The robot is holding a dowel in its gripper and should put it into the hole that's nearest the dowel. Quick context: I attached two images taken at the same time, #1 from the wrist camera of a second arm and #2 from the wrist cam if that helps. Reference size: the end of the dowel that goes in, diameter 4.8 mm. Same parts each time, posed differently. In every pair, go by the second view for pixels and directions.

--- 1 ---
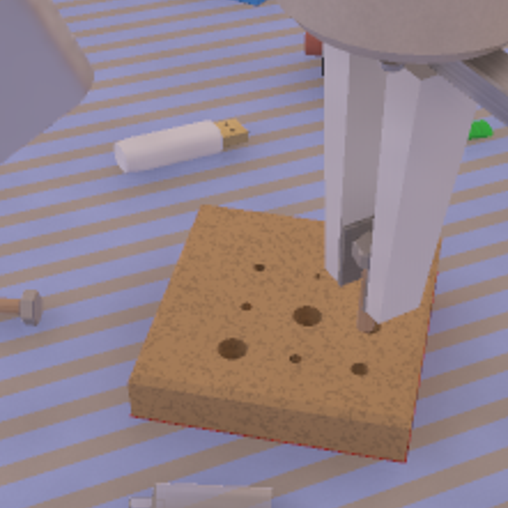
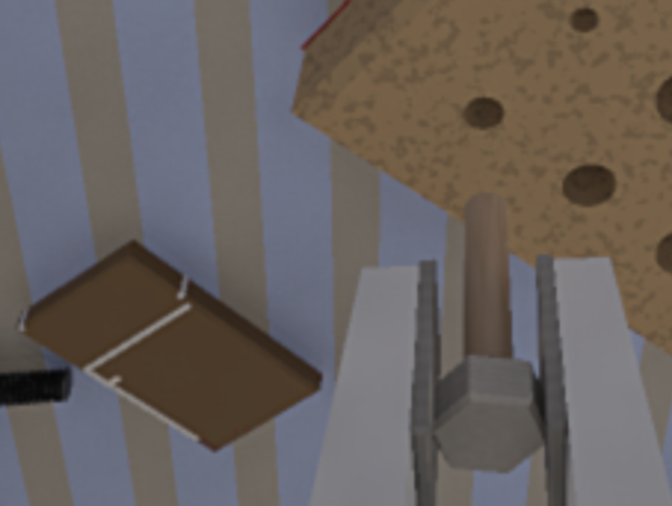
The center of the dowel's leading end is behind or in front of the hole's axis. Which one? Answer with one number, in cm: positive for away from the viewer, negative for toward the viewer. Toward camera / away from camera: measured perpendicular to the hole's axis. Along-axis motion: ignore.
0.00
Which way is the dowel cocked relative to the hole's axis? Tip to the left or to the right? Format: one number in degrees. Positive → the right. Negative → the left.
0

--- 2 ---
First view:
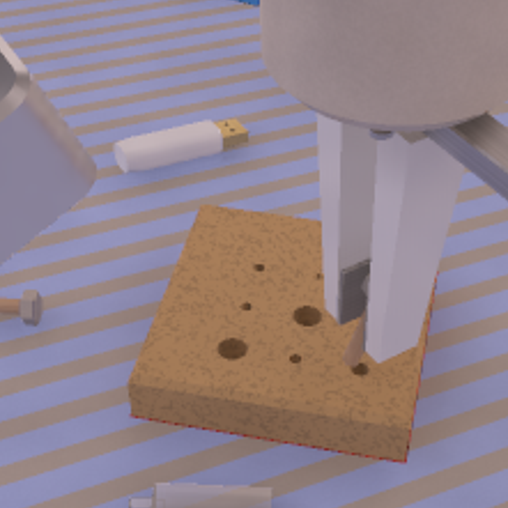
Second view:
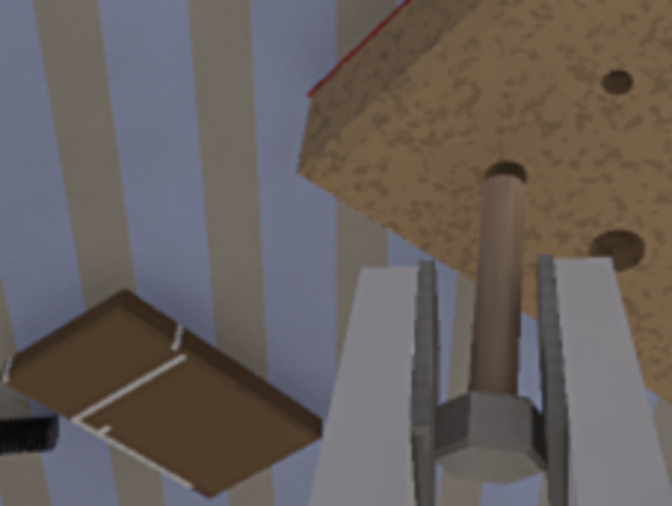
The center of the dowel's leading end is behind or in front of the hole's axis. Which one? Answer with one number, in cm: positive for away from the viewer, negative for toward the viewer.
-0.41
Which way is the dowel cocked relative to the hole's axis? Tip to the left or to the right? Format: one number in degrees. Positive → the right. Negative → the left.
+5

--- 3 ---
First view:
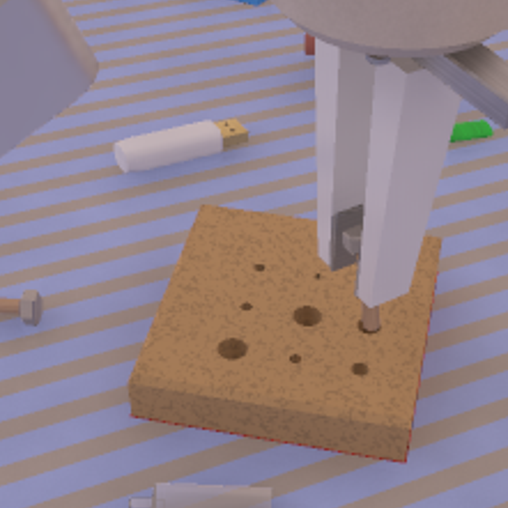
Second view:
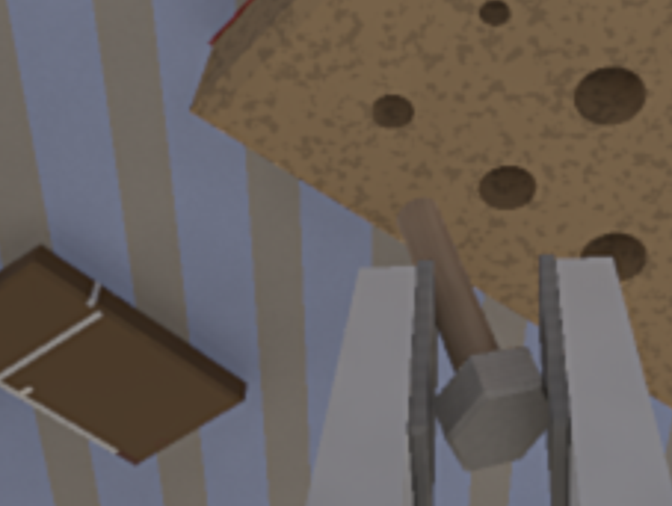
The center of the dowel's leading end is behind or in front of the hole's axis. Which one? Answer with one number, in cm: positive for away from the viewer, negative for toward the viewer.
+0.46
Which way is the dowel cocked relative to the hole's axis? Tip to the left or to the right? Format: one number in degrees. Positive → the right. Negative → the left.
-19
